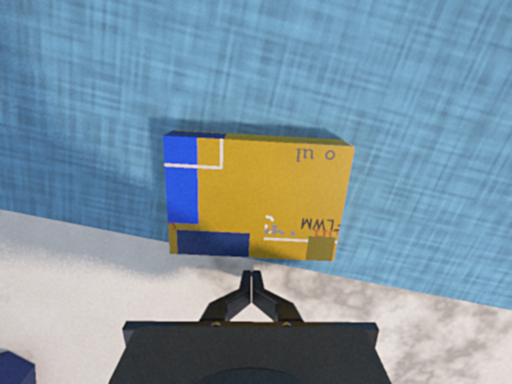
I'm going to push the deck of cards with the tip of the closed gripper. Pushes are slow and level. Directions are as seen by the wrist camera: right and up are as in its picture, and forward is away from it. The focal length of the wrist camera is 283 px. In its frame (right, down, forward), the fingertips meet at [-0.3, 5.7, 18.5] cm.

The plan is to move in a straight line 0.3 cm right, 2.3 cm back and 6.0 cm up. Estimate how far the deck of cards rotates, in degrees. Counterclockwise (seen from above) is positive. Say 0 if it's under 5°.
0
